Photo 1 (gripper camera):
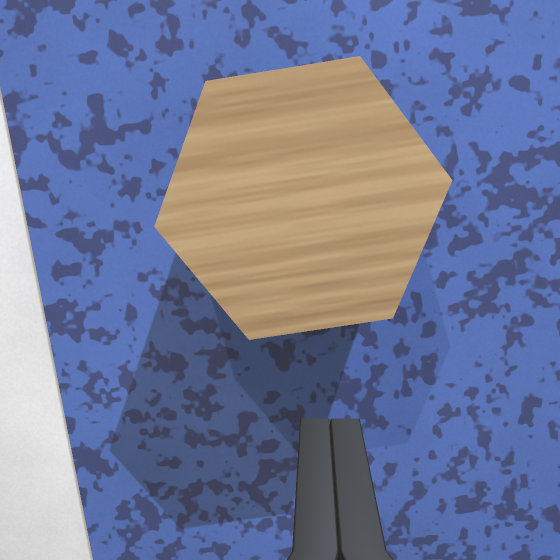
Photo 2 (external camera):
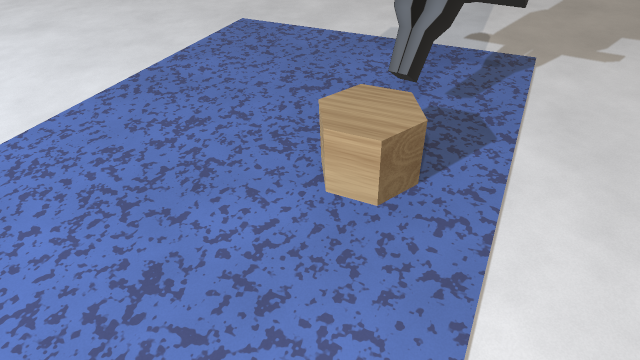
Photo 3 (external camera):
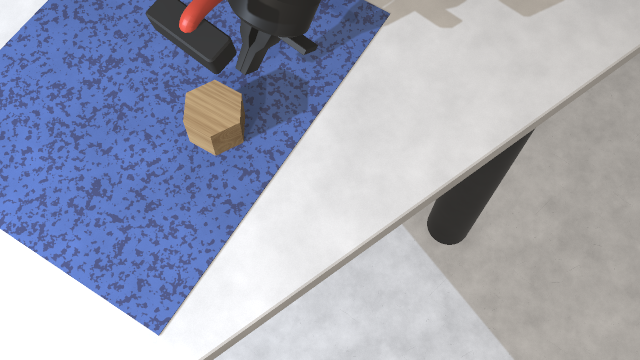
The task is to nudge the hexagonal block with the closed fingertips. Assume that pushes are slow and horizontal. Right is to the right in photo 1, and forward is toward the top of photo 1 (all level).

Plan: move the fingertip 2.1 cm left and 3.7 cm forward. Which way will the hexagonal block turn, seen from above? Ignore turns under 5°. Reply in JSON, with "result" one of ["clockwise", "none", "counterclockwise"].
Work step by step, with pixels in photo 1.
The push goes from [327, 443] to [224, 273].
In photo 1, it goes mostly up.
The center of mass is at [298, 201].
The push's line passes left of the center of mass.
Pushing up, left of the center of mass, turns it clockwise.
Answer: {"result": "clockwise"}

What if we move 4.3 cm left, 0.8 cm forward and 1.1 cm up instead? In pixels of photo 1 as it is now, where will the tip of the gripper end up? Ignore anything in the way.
[109, 431]
